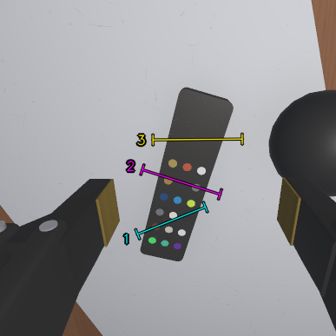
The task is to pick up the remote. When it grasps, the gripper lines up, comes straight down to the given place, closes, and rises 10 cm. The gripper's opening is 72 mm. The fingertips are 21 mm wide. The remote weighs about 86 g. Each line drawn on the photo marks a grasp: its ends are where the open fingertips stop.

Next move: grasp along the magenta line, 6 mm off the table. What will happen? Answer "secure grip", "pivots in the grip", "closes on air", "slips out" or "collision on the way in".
secure grip
